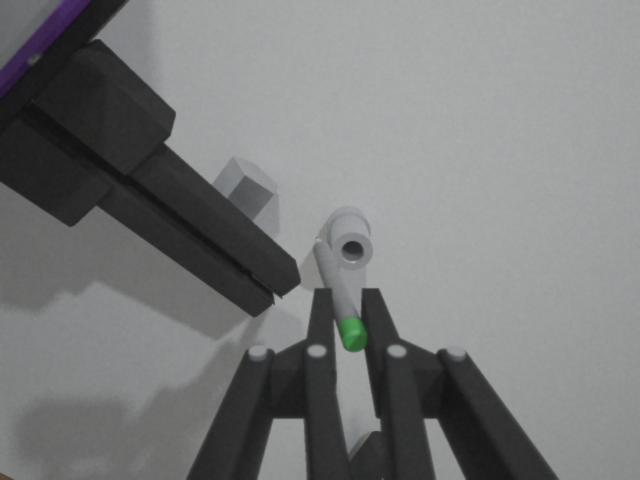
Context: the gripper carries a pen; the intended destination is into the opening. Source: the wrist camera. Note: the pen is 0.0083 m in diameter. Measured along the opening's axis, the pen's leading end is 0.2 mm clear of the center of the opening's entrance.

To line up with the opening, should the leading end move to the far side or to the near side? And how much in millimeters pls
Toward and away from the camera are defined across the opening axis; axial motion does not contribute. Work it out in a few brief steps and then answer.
Leading end at x=316, y=237, opening at x=352, y=251
Gap along the axis ≈ 0.2 mm
Pushed straight in, it lands at x=316, y=237
Its miss has a component of 17.4 px to the near side
Scale that way ≈ 1.84 px/mm
Offset = 17.4 / 1.84 = 9.5 mm
Answer: Far side, 9.5 mm
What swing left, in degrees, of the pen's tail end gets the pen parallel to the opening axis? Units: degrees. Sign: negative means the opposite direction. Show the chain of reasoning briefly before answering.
Leading end at x=316, y=237
50 mm back along its center line: x=333, y=283
If it were straight, that would be at x=315, y=282
The difference has a component of 18.1 px right
At about 2.56 px/mm, that's 18.1 / 2.56 = 7.1 mm
Its tail end leans asin(7.1 / 50) = 8° that way, so its leading end points left
Answer: 8
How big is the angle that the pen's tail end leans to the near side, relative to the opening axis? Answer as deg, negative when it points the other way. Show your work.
If it were straight, the pen would be seen about 21° from end-on
It's seen about 23° from end-on
Its tail end leans 23 - 21 = 2° to the far side, so its leading end points to the near side
Answer: -2
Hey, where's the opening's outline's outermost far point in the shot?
x=353, y=261
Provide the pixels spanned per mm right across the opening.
2.0
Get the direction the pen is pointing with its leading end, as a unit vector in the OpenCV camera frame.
[-0.14, -0.37, 0.92]
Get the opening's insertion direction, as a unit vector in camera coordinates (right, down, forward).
[0.00, -0.36, 0.93]
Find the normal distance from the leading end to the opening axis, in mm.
19.8 mm
